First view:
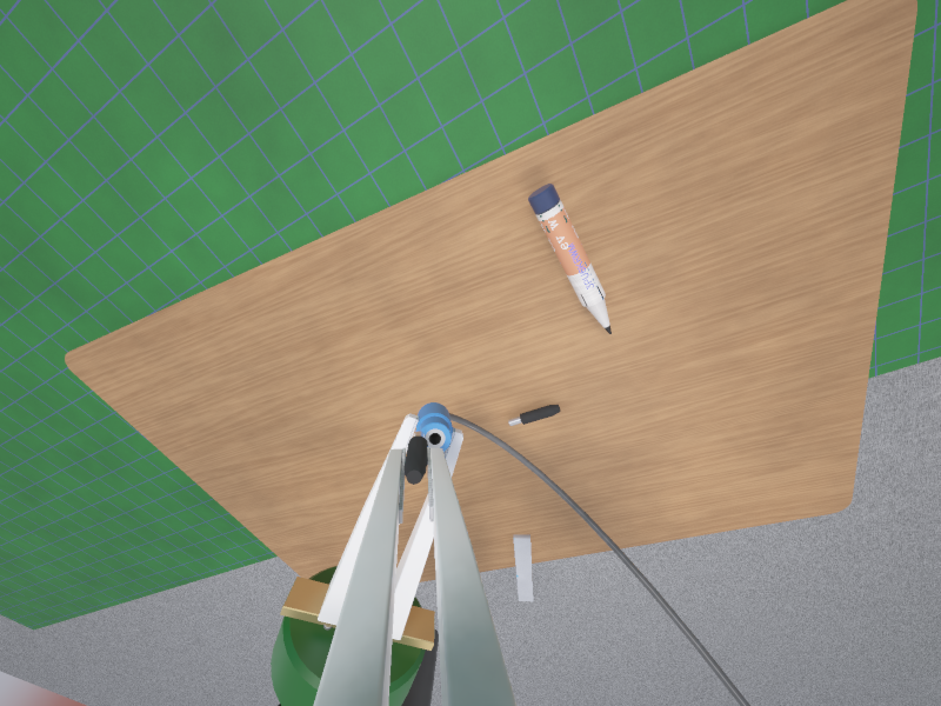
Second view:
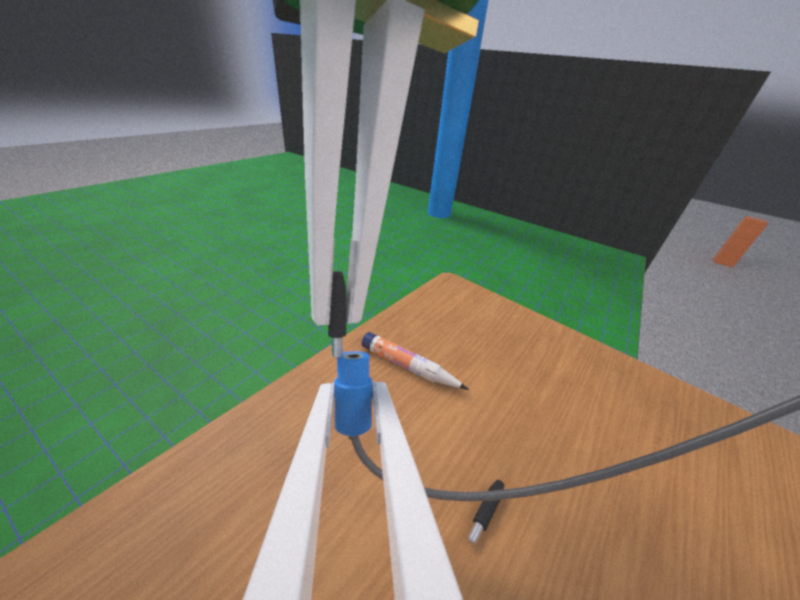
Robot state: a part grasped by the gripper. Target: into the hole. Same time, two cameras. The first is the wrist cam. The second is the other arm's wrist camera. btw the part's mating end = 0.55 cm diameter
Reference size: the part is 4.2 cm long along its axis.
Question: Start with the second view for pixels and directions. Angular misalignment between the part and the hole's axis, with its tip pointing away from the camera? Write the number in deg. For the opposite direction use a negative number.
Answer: 4

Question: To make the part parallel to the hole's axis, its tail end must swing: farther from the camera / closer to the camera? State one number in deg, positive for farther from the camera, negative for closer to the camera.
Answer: 4

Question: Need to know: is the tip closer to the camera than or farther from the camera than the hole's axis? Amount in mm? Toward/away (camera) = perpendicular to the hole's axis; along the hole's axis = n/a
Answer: closer, 0.7 mm
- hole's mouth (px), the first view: (435, 438)
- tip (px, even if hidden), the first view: (419, 435)
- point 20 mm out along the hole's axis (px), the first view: (436, 453)
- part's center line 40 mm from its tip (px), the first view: (414, 475)
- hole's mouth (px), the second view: (353, 356)
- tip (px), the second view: (337, 356)
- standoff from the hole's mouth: 0.3 mm
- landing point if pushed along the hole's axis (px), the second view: (337, 357)
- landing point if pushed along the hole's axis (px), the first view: (419, 435)
